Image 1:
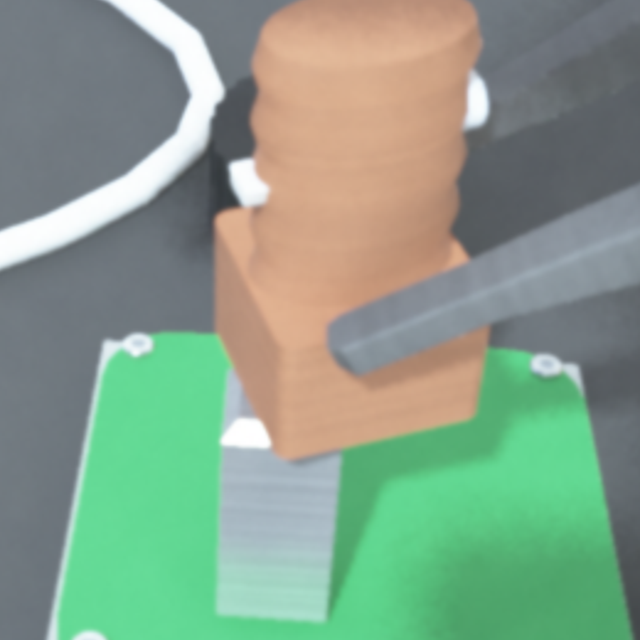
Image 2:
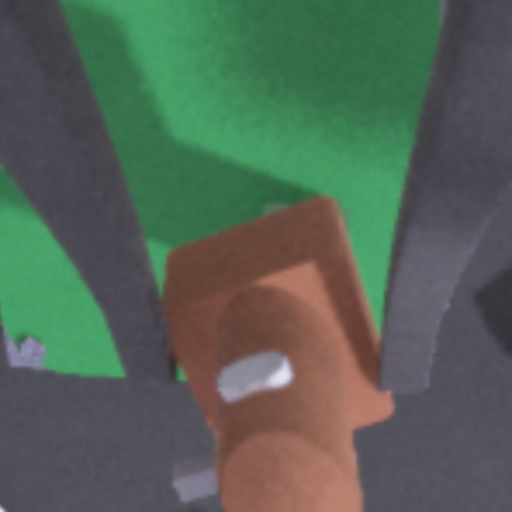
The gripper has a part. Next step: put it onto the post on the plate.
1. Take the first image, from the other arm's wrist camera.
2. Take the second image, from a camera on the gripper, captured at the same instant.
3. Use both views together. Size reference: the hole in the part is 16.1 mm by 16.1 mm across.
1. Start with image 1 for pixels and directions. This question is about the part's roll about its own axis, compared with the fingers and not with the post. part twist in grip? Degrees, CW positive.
-19°
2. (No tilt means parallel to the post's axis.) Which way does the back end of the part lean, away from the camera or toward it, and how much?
Toward the camera, 5 degrees.
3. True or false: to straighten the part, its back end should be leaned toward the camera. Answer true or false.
false
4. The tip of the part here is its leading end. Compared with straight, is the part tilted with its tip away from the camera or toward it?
It's tilted with its tip away from the camera.
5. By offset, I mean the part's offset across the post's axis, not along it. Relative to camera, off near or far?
Far
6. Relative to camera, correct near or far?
Near
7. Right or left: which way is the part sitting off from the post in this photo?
right
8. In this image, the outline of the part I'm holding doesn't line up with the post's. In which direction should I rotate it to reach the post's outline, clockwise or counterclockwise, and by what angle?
Clockwise, 21°.
